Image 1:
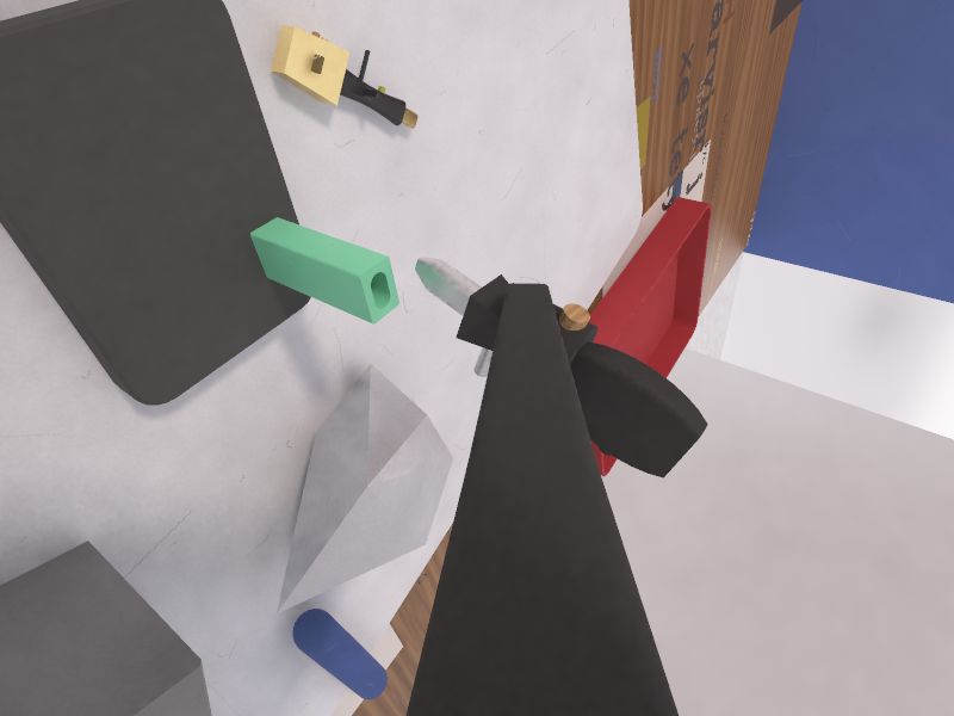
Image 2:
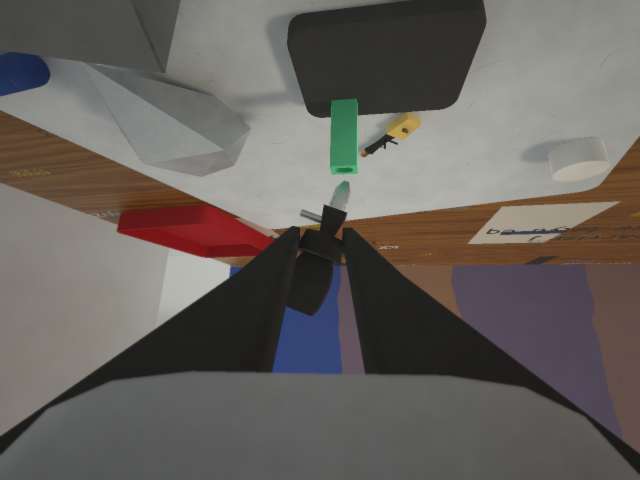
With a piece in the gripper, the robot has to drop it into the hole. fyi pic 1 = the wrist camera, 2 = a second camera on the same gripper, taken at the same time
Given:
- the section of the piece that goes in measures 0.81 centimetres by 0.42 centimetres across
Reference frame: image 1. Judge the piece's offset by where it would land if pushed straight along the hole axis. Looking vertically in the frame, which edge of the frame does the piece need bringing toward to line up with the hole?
The bottom edge

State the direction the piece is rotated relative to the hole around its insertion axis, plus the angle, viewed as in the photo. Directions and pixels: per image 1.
clockwise, 9°

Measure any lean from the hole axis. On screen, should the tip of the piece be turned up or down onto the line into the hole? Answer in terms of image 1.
down

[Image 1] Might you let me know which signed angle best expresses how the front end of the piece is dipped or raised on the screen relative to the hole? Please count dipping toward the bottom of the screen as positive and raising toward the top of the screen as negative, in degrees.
-14°

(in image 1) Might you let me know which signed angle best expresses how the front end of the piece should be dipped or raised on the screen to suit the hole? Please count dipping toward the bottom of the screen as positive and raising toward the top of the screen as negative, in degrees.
+14°

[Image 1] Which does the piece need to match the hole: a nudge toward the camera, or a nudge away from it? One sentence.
It needs a nudge toward the camera.

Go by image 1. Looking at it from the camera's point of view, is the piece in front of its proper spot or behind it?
behind

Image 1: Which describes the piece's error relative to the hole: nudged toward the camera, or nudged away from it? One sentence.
It's nudged away from the camera.

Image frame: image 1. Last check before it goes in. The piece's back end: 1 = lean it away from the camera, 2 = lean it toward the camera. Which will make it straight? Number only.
2

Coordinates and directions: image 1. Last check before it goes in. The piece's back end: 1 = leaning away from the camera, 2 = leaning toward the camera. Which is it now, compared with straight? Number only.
1

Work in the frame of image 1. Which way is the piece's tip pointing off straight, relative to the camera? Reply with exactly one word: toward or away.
toward
